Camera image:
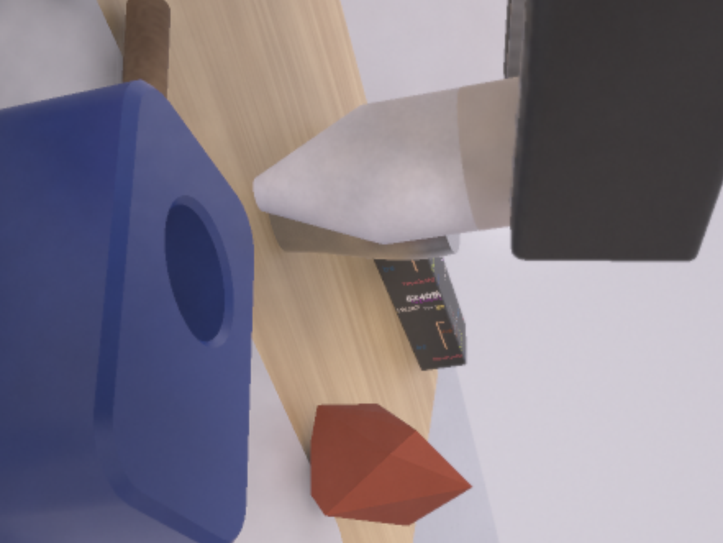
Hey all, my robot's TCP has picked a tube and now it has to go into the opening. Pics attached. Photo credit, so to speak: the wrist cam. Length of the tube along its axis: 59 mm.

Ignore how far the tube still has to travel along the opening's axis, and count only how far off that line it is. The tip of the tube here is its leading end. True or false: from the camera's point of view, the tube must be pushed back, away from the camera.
True

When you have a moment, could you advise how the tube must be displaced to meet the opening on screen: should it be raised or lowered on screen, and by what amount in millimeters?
Lowered, 9.4 mm

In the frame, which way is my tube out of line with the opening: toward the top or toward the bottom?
top

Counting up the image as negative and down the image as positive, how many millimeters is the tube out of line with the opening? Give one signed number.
-9.4 mm
